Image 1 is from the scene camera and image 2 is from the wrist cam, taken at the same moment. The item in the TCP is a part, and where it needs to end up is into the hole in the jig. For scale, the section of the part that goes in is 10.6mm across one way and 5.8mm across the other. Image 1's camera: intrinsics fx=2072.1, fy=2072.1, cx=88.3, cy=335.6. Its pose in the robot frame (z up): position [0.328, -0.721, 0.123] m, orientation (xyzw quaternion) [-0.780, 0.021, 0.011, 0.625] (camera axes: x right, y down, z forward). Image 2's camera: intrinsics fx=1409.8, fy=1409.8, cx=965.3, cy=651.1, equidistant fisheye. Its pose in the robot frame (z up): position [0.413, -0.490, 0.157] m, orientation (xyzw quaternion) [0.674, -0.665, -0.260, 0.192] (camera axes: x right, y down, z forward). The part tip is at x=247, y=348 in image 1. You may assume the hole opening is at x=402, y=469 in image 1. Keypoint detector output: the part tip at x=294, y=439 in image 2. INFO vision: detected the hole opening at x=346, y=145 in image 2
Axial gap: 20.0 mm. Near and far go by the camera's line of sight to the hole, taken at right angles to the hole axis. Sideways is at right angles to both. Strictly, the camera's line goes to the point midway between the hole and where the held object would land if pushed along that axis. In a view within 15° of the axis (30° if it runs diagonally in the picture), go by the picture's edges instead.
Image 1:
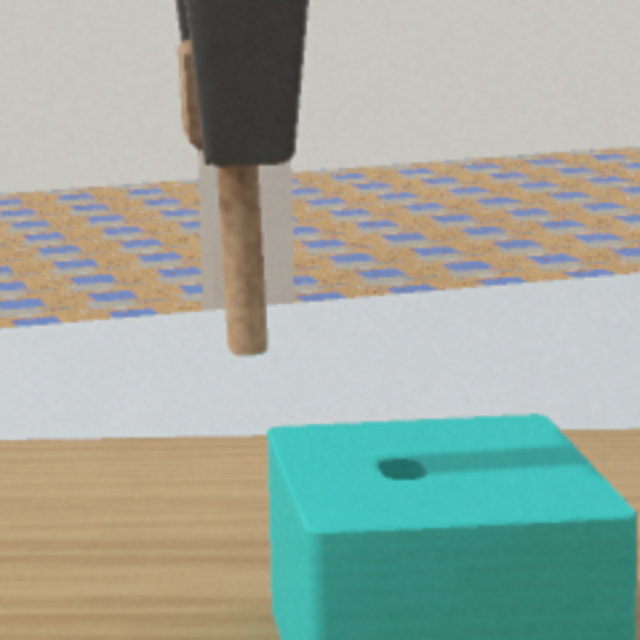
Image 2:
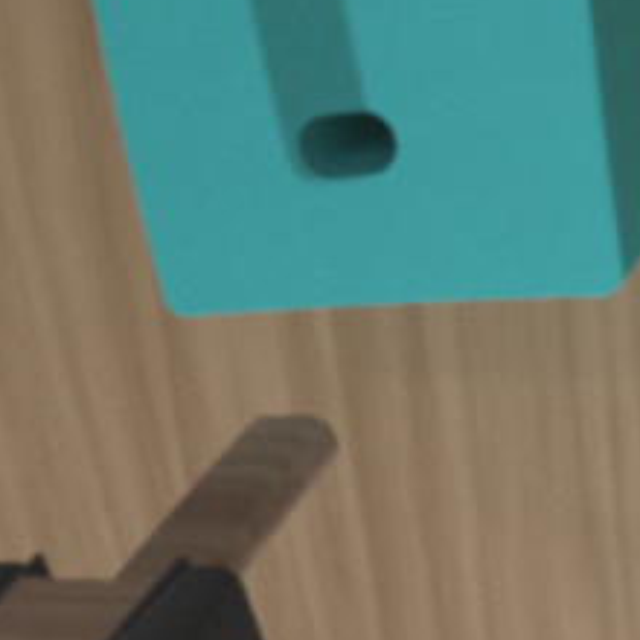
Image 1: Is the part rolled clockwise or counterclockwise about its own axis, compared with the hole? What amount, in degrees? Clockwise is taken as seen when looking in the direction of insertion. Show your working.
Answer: Across its leading end, its midline runs from x=231, y=350 to x=264, y=347
Matched to the hole, that would run from x=231, y=350 to x=264, y=347
So it's rolled about 0°
Answer: 0°
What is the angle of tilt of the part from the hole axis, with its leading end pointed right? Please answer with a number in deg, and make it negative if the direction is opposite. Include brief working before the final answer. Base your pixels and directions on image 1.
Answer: Leading end at x=247, y=348
20 mm back along its center line: x=240, y=219
If it were straight, that would be at x=244, y=219
The difference has a component of 3.8 px left
At about 6.66 px/mm, that's 3.8 / 6.66 = 0.6 mm
Its tail end leans asin(0.6 / 20) = 2° that way, so its leading end points right
Answer: +2
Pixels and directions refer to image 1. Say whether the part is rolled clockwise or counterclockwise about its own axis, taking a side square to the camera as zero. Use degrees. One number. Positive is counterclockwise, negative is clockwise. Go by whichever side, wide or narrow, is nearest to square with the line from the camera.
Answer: +5
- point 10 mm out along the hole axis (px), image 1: x=401, y=406
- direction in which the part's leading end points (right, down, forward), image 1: [0.07, 0.97, 0.22]
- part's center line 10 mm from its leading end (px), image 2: x=246, y=495
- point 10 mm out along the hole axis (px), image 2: x=299, y=178
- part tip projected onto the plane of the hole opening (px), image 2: x=381, y=348
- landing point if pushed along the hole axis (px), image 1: x=251, y=474
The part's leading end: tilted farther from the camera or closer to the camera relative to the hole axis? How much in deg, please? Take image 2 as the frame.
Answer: 1° closer
